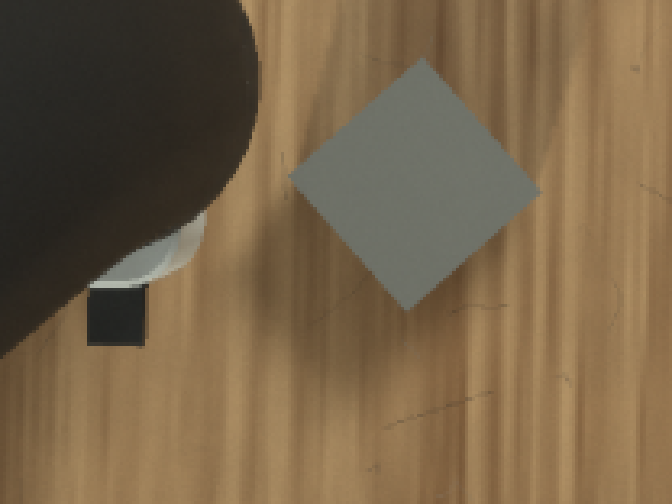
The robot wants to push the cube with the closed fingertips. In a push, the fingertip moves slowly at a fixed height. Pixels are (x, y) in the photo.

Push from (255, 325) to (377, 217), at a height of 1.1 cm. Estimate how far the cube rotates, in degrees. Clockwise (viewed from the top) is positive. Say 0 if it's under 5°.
0
